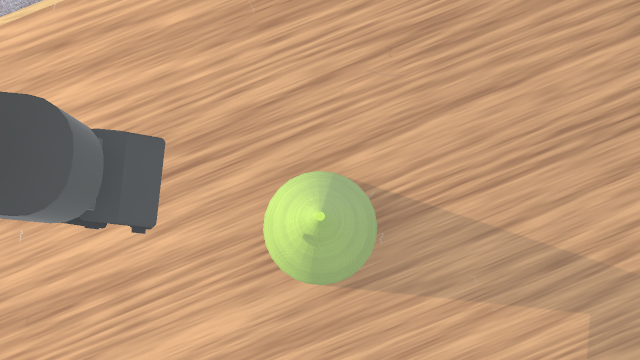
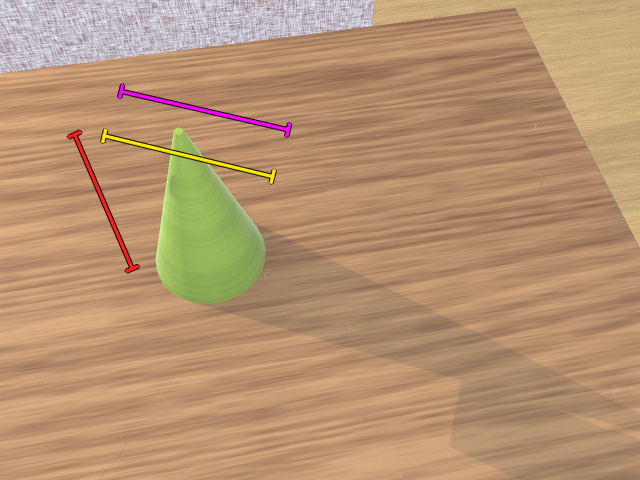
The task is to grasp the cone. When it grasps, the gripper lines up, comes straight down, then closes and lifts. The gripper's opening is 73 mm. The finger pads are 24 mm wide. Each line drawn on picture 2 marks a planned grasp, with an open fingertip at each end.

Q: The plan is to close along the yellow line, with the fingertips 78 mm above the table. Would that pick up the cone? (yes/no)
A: yes
